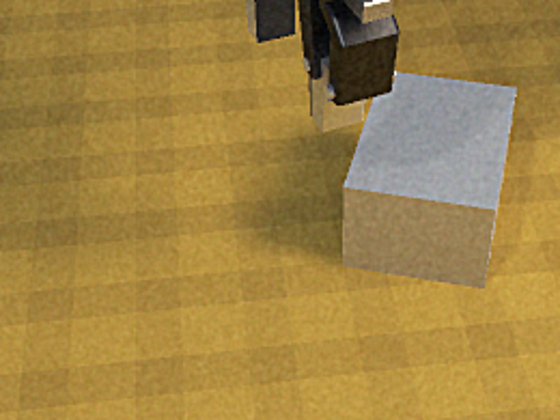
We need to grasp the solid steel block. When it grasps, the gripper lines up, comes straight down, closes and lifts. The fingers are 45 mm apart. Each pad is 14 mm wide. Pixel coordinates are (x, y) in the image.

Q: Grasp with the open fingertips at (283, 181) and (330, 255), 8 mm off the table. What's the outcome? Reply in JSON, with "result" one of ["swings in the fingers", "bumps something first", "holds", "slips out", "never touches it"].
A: {"result": "bumps something first"}
